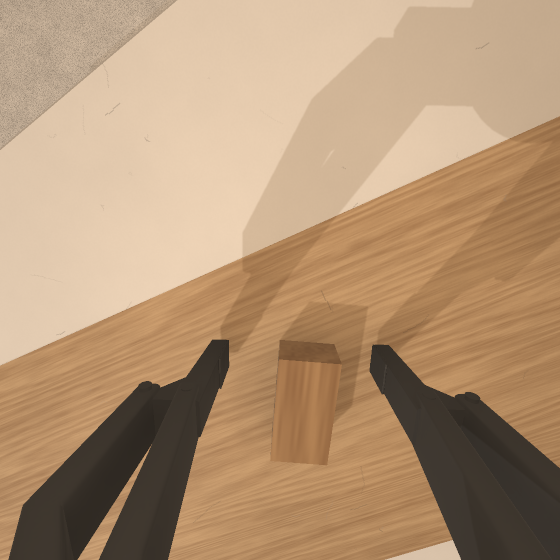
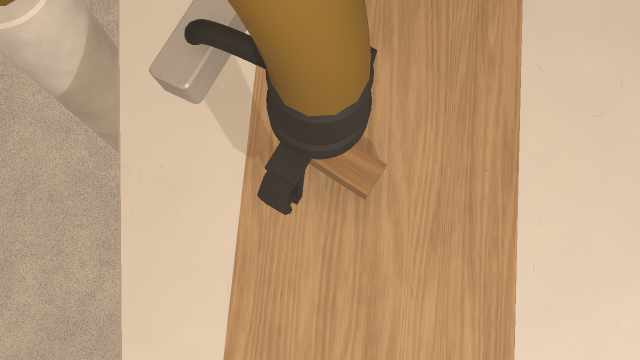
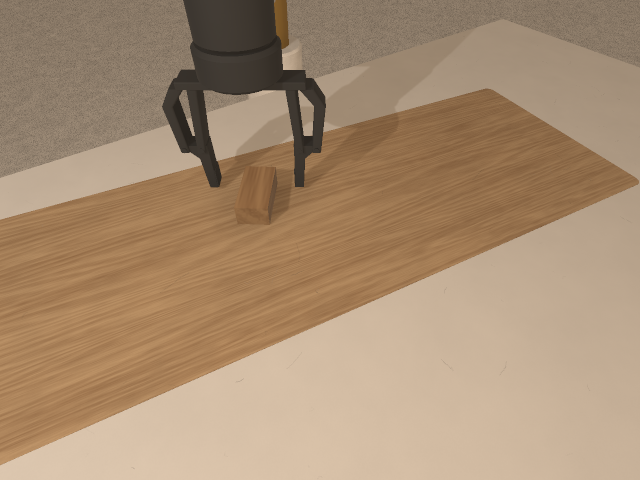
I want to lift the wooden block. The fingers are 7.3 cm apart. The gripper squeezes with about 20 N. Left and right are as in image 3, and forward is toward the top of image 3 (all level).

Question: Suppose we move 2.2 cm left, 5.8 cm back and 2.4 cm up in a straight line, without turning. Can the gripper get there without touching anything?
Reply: Yes.
